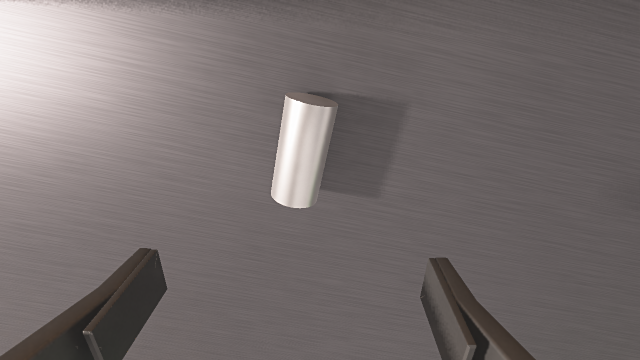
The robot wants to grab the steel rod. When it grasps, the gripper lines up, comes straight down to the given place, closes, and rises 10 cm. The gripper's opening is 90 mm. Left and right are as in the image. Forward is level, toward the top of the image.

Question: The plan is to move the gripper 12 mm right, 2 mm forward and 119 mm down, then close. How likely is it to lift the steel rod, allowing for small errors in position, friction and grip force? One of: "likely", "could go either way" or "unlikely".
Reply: likely
